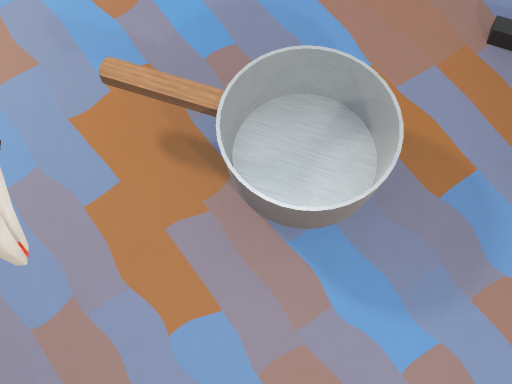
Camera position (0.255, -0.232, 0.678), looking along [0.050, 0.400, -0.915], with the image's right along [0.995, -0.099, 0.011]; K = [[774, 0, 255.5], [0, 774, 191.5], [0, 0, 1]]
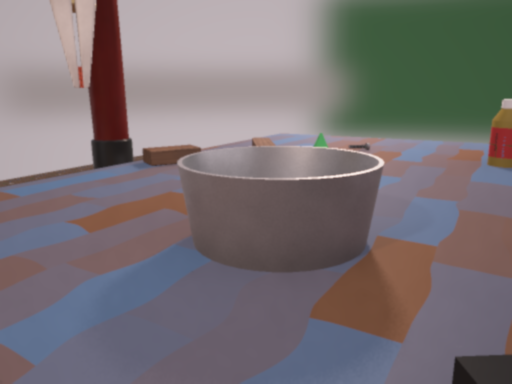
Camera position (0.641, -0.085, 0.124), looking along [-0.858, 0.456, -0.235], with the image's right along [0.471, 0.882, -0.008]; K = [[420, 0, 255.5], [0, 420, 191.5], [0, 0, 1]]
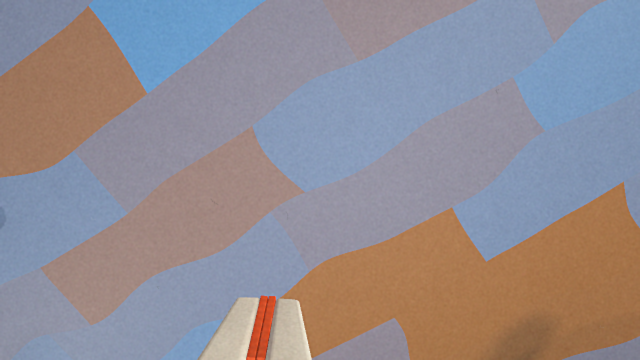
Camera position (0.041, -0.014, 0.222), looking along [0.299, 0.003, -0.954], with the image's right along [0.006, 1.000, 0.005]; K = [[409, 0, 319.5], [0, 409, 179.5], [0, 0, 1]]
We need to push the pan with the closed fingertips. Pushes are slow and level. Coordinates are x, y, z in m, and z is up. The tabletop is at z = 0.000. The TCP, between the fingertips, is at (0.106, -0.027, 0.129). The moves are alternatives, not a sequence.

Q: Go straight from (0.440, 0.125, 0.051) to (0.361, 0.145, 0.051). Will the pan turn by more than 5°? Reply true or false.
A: true

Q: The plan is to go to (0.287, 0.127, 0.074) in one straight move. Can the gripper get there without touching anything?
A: Yes

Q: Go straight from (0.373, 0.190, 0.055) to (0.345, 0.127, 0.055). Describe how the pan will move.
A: It slides along with almost no turn.

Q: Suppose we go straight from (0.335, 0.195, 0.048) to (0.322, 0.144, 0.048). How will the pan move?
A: It slides, and turns counterclockwise by about 10° (seen from above).

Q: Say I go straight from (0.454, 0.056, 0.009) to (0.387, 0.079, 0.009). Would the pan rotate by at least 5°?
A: No.

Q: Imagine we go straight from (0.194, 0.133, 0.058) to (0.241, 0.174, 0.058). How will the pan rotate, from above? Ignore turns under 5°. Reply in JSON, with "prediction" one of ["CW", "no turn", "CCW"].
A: {"prediction": "CW"}

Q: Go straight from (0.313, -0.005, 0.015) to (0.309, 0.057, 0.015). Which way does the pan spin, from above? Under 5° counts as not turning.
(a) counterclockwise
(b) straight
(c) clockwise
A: c

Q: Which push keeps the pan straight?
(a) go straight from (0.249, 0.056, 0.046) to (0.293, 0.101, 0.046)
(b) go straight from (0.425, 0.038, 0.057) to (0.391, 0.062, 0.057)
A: (b)
